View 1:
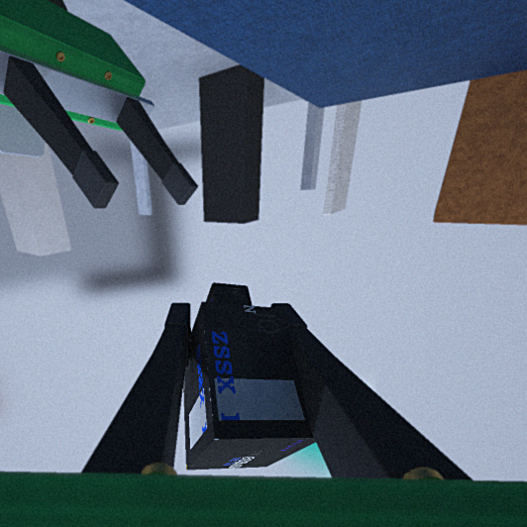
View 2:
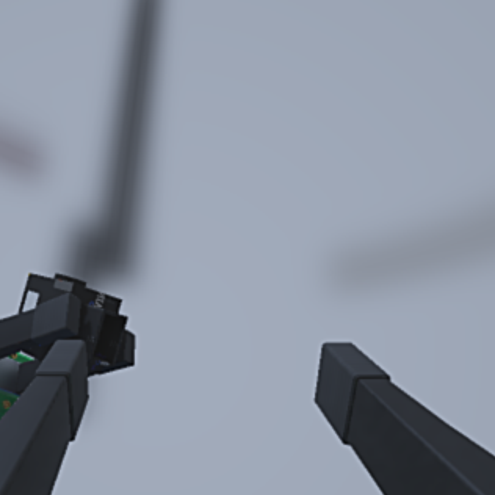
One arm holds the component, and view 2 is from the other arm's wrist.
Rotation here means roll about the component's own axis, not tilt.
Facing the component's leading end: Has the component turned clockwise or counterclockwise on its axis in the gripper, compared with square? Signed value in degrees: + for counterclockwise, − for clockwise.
13
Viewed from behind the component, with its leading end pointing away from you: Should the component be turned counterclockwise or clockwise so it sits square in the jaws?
Counterclockwise
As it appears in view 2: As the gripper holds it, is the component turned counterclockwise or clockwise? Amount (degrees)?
13° counterclockwise
